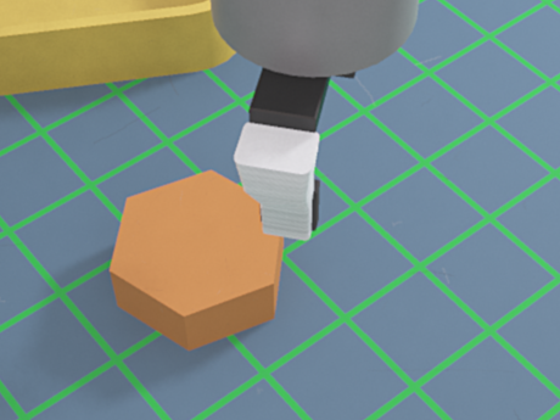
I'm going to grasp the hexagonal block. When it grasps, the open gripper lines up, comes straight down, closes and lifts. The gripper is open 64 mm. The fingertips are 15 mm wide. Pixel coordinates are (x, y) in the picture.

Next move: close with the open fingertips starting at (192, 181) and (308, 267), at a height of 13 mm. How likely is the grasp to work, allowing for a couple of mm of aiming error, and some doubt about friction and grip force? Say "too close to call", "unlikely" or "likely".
too close to call
